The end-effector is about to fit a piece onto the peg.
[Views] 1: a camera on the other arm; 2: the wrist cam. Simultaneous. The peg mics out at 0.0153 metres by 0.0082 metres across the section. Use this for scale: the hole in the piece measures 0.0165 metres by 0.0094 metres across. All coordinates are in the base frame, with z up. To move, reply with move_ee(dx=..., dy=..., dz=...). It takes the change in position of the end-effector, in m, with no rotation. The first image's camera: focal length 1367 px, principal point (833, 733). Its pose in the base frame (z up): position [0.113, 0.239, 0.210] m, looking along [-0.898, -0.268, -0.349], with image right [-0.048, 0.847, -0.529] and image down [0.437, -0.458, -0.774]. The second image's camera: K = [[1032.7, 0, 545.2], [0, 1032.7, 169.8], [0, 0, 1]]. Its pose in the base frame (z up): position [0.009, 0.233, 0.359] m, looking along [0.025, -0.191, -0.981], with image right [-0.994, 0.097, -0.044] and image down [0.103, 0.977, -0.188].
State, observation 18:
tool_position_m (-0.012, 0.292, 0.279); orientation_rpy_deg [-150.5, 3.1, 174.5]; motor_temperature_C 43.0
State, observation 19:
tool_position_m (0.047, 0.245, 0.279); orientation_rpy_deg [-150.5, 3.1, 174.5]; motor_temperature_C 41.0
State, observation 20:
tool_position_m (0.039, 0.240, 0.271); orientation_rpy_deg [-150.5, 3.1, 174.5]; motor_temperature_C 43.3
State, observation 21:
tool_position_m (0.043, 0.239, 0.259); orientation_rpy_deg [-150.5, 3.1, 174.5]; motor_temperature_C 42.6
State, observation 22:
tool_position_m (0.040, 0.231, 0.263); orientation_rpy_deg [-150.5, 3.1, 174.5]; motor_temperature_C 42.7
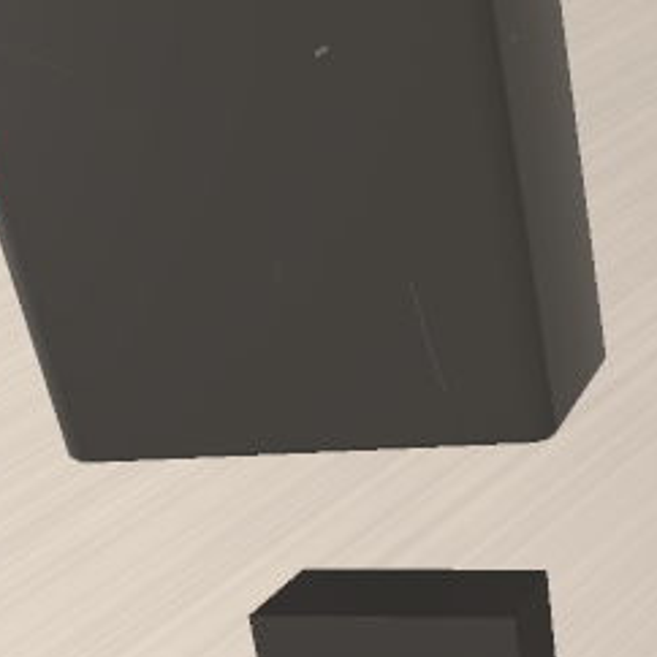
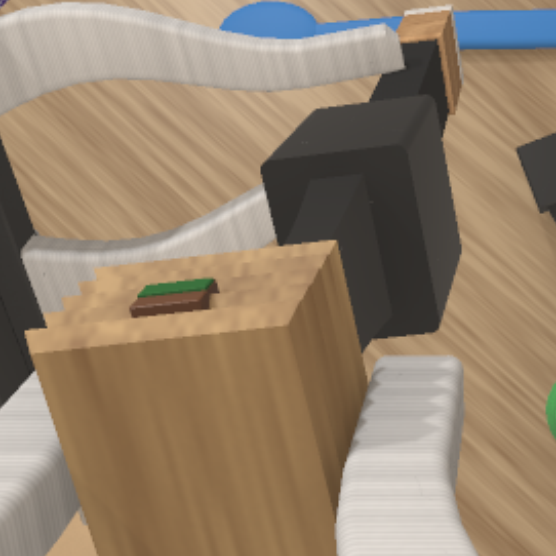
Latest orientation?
[-150.5, 3.1, 174.5]
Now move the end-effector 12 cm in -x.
move_ee(dx=-0.120, dy=0.000, dz=0.000)
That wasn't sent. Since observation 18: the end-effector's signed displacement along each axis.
(0.052, -0.061, -0.016)
